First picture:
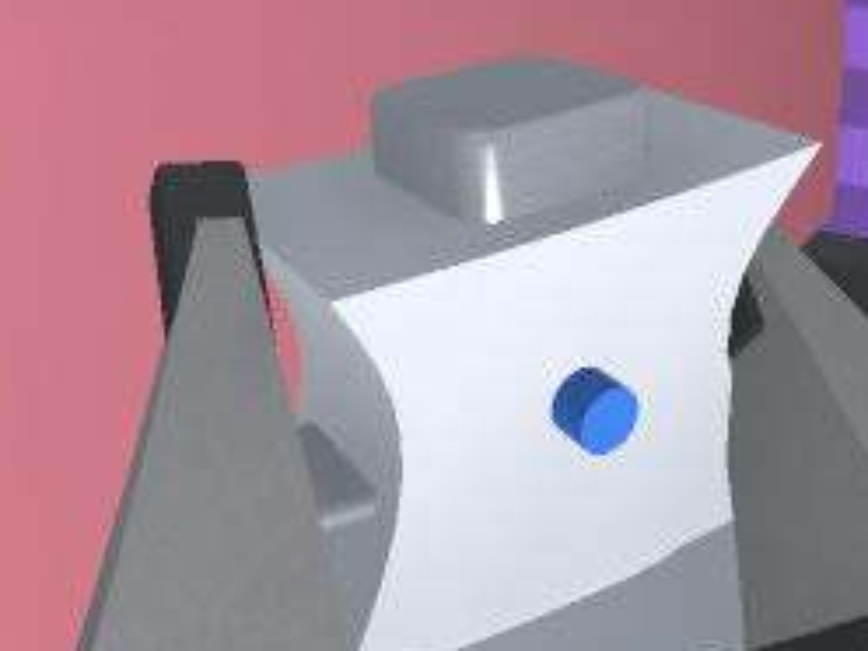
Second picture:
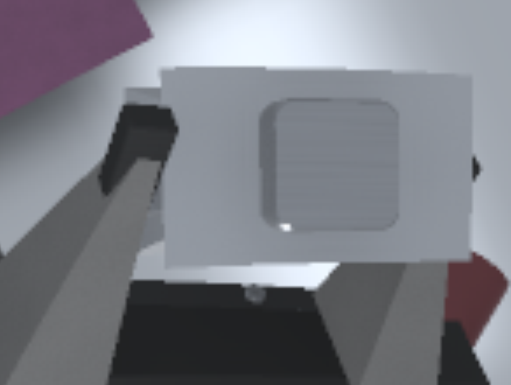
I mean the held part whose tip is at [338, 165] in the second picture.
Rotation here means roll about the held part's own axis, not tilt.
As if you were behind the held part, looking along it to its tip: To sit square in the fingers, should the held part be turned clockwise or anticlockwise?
anticlockwise
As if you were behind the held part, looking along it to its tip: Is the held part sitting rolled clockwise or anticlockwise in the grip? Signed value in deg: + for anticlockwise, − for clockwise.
-6
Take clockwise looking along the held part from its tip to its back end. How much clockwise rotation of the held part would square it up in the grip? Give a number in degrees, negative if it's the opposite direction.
6
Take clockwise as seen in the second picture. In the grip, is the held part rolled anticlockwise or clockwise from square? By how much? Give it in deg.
anticlockwise, 6°
